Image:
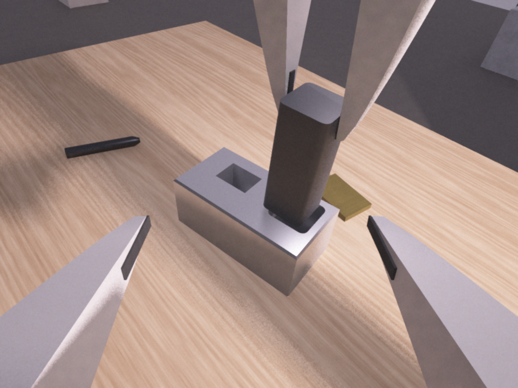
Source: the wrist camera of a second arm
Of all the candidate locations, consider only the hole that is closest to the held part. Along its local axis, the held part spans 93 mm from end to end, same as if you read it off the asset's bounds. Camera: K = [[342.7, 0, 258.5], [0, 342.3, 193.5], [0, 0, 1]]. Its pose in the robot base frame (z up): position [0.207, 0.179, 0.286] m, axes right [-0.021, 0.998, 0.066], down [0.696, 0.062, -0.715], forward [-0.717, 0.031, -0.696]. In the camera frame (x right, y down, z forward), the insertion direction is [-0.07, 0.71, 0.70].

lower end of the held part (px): (291, 204)
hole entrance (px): (297, 210)
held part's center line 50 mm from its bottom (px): (303, 156)
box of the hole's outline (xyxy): [265, 189, 327, 235]
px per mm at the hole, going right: 1.3
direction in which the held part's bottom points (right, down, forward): [-0.10, 0.69, 0.72]
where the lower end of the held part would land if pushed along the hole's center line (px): (290, 207)
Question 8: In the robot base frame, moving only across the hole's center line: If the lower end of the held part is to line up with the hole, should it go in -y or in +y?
+y
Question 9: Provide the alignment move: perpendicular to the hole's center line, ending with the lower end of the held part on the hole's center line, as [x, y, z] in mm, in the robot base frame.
[3.4, 4.7, 0.0]
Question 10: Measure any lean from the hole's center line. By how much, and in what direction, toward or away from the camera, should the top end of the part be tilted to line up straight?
2° away from the camera
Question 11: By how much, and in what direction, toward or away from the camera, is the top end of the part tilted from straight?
2° toward the camera
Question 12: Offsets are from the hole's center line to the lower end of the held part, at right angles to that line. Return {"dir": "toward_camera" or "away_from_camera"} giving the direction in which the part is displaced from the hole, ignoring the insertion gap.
{"dir": "away_from_camera"}
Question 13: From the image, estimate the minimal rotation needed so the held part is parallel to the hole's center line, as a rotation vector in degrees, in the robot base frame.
[2, -2, 0]
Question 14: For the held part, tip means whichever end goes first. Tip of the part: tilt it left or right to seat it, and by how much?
Right by 2°
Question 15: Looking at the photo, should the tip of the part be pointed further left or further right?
It should be pointed further right.
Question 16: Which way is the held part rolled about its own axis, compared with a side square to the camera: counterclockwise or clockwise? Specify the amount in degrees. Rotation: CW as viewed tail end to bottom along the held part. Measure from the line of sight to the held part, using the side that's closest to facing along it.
clockwise, 24°
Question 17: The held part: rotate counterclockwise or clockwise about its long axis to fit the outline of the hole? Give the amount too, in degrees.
0°
